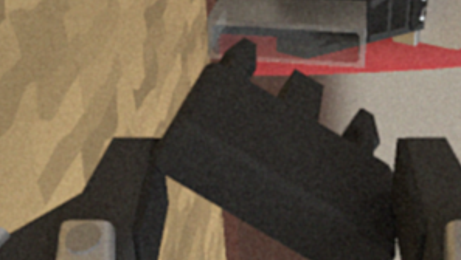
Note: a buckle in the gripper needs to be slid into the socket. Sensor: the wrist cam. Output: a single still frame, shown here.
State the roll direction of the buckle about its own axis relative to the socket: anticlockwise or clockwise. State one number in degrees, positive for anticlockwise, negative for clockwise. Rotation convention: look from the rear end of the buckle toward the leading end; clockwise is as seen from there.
-30

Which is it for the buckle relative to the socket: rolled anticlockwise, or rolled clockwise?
clockwise

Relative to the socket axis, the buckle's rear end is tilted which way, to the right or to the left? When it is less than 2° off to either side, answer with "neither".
neither

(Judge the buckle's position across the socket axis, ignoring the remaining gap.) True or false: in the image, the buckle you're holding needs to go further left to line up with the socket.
True

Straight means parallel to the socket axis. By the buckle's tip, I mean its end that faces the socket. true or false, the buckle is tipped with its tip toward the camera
false

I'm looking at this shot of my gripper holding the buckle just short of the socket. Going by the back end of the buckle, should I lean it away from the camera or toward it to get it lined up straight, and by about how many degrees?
Away from the camera, 2°

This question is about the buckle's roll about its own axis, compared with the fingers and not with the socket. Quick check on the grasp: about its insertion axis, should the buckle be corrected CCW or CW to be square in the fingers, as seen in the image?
CCW

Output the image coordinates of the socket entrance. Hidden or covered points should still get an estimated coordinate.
[284, 43]

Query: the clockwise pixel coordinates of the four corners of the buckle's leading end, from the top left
[243, 36], [375, 115], [356, 141], [226, 63]

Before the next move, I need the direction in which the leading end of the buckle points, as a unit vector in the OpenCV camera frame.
[0.13, -0.27, 0.95]

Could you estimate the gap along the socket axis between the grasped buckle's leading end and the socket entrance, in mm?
22.6

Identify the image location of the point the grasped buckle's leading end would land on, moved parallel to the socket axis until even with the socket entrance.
[309, 45]
